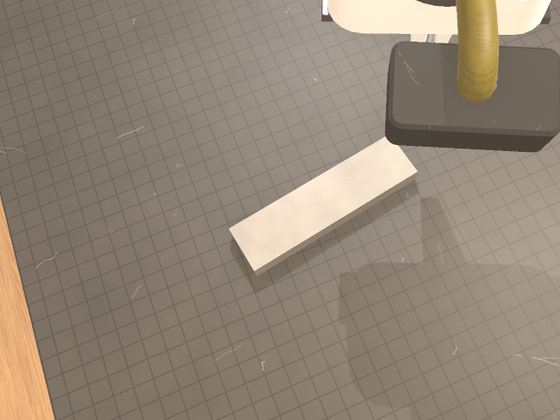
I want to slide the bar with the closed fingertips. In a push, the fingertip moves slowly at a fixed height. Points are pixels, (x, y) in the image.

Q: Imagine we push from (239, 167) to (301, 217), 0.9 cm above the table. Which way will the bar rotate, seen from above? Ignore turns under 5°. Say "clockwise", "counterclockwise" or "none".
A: counterclockwise
